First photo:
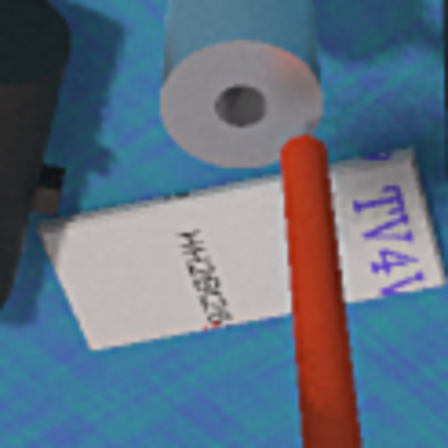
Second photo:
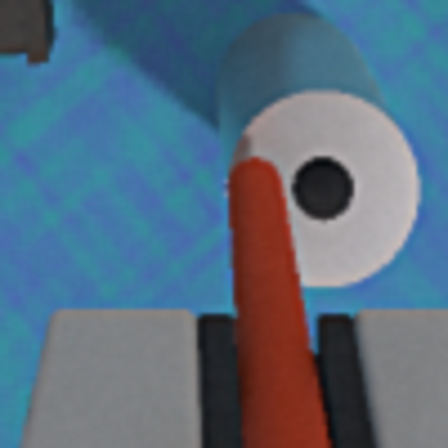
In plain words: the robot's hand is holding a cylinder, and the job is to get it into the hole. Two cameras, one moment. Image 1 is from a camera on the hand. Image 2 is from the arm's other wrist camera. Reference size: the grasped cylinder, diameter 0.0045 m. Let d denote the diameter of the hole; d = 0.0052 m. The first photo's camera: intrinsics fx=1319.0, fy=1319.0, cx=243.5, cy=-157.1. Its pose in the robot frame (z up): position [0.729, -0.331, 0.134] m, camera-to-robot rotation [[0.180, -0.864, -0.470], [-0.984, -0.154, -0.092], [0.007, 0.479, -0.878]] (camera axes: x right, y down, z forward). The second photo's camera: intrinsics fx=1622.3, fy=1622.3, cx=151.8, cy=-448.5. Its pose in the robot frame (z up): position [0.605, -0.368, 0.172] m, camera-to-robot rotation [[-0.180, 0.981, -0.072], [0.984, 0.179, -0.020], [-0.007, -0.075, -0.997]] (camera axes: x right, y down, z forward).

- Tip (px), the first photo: (303, 153)
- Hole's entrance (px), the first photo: (241, 106)
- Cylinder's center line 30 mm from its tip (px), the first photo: (330, 428)
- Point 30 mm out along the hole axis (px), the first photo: (243, 354)
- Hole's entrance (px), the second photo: (322, 188)
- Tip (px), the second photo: (255, 186)
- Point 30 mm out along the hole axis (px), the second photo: (367, 333)
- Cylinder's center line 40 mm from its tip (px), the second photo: (279, 389)
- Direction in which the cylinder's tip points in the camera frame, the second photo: [0.03, 0.10, 0.99]
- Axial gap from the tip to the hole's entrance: 5 mm
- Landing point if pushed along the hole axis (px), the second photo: (251, 168)
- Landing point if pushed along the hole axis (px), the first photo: (301, 119)
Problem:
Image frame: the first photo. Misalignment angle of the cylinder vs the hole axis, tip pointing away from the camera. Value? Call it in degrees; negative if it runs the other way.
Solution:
-1.5
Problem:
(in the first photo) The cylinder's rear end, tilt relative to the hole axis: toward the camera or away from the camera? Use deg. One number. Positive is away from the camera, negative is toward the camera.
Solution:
1.5
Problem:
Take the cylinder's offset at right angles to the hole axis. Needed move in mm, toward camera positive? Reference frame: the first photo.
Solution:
2 mm
